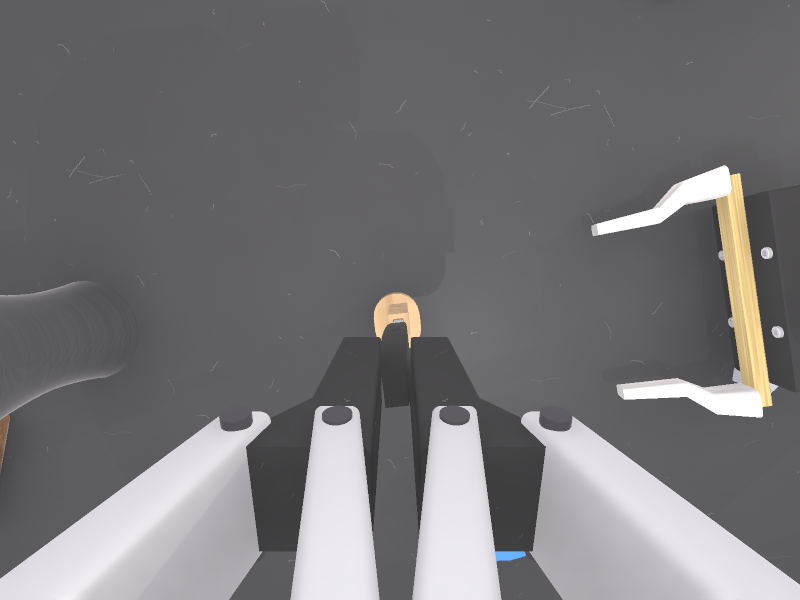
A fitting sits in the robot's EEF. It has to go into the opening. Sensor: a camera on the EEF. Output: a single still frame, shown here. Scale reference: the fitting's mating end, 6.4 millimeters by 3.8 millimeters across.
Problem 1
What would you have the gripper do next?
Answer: It's lined up and straight, so push it straight in.
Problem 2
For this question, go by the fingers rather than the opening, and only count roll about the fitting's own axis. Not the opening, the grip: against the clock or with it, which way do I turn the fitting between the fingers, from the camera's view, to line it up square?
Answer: with
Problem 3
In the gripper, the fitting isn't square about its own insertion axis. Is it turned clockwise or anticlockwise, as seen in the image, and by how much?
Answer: anticlockwise, 7°
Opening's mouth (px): [399, 327]
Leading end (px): [399, 327]
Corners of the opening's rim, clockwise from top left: [392, 319], [403, 317], [405, 334], [394, 336]
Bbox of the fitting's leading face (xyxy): [393, 319, 404, 335]
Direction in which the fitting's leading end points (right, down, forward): [0.02, -0.12, 0.99]
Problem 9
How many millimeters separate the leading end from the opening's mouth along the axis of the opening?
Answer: Unclear from nearly end-on: probably 0 to 3 mm. A look from the side would help.
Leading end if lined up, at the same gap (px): [399, 327]
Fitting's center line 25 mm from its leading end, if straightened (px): [398, 339]
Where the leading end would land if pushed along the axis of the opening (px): [399, 327]
